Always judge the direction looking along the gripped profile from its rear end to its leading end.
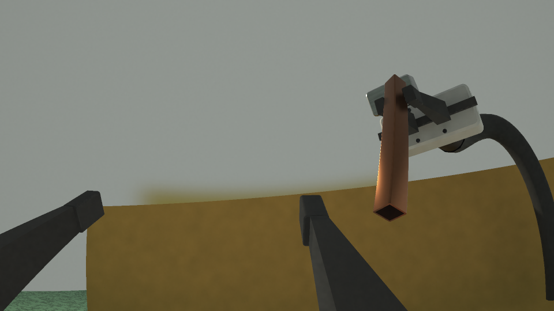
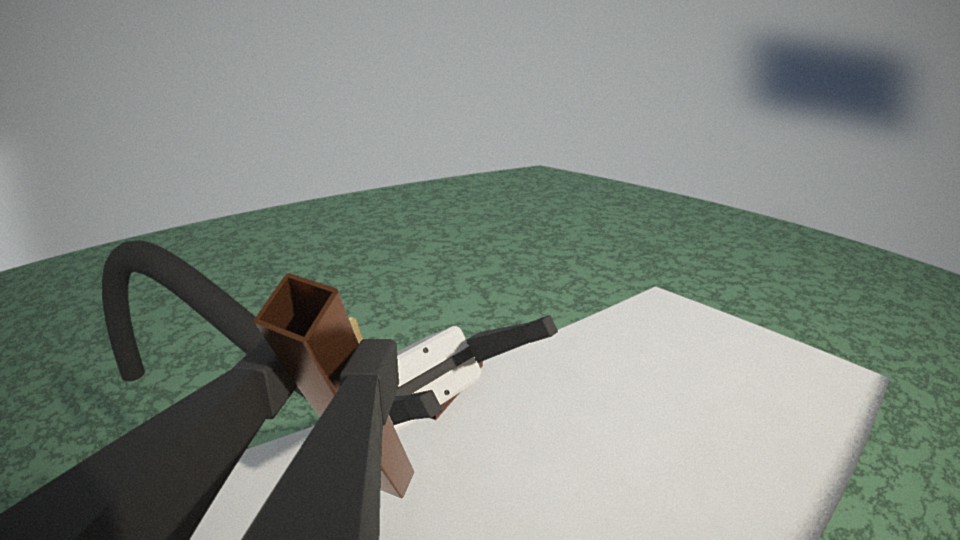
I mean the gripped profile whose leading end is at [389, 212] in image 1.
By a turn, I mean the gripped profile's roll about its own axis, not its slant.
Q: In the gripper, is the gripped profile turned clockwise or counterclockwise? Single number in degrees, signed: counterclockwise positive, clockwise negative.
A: -20
